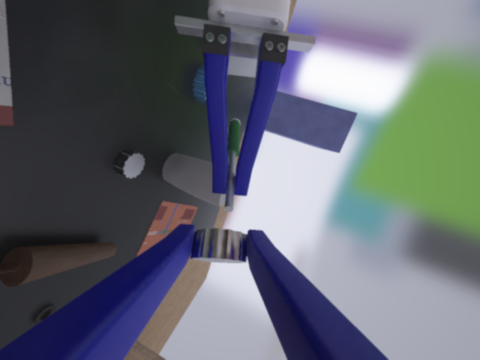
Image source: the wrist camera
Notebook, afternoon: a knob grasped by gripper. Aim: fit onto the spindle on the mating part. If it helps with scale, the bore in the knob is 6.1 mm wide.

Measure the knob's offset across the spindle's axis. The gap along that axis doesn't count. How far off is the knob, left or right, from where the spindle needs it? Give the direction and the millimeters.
3 mm left

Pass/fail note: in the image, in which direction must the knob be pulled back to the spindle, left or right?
Right

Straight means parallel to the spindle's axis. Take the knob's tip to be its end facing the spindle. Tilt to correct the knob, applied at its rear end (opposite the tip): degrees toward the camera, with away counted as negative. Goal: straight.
20°
